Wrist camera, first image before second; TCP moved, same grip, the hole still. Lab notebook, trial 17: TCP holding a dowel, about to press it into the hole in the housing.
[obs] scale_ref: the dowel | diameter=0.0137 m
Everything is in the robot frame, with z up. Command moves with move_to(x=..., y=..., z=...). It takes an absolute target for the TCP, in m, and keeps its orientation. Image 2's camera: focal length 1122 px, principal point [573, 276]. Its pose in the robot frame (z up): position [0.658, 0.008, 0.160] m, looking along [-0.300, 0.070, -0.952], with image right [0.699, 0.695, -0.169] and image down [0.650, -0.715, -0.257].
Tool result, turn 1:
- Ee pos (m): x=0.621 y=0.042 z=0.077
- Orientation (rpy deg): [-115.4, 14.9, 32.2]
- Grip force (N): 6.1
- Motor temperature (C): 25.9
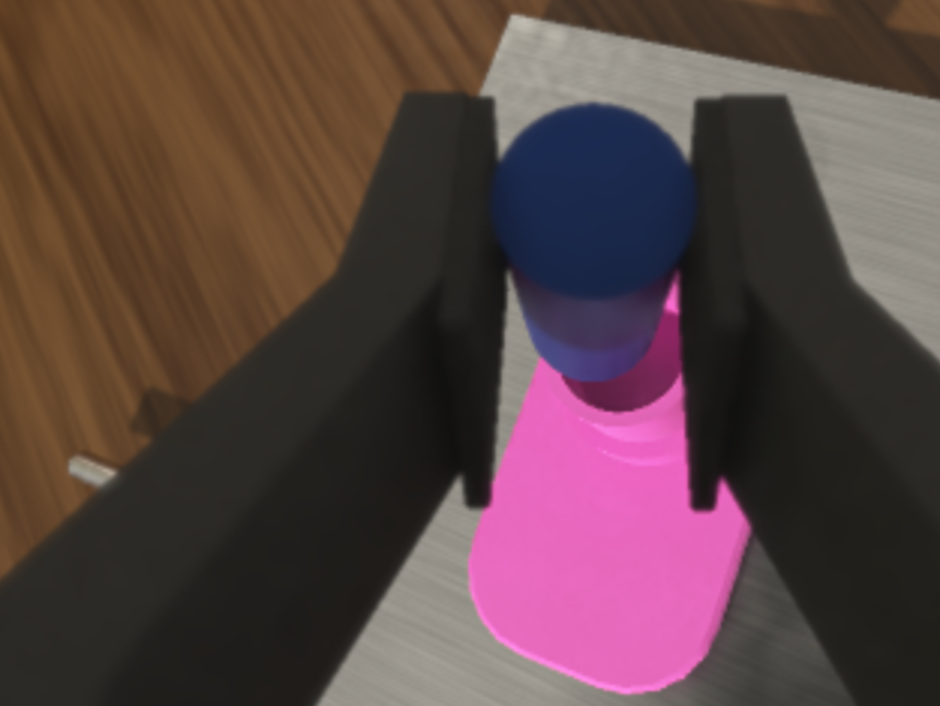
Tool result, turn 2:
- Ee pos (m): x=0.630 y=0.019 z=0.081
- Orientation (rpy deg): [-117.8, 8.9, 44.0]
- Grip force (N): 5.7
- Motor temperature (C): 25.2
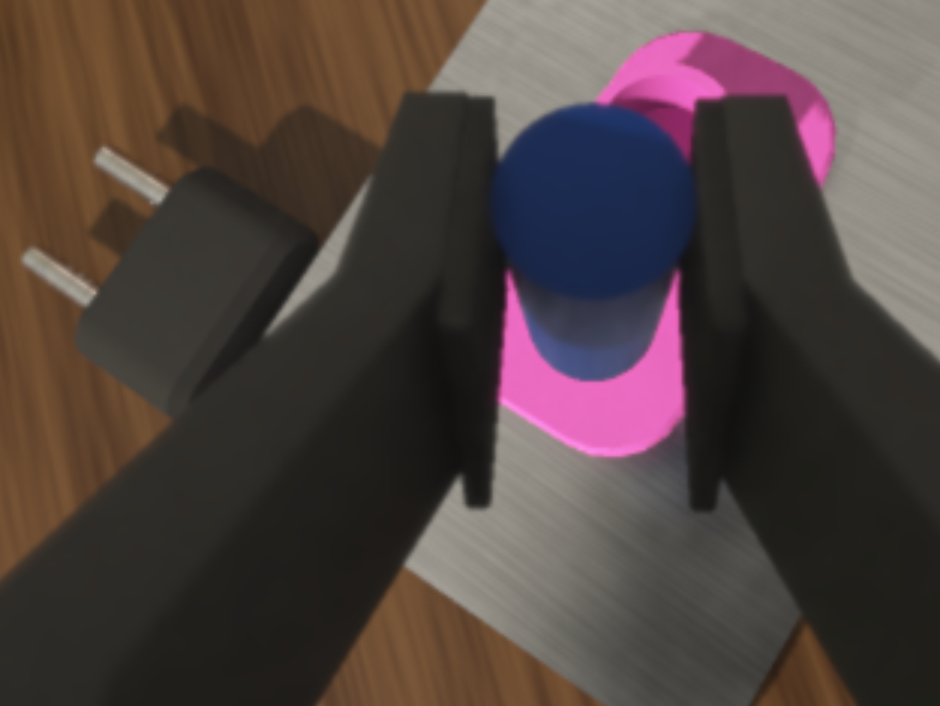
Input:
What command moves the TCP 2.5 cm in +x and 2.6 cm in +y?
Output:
move_to(x=0.655, y=0.045, z=0.081)

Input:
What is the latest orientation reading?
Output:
[-117.8, 8.9, 44.0]

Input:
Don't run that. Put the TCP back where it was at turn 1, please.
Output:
move_to(x=0.621, y=0.042, z=0.077)
